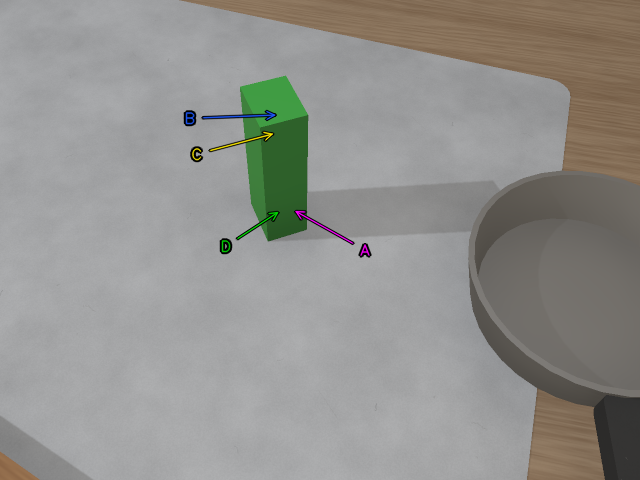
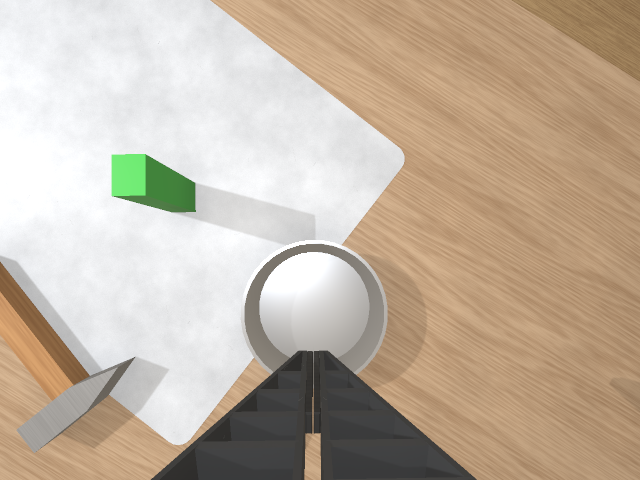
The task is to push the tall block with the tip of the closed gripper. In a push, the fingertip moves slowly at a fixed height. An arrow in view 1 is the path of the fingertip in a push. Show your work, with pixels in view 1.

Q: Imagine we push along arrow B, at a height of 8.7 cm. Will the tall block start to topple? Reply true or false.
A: Center of mass: (276, 164)
Path: (203, 117) to (274, 115)
The push is 8.7 cm up, and the edge of the base is 1.5 cm past the center of mass.
Tipping takes table friction over about 0.2, and most tables have more.
Answer: true
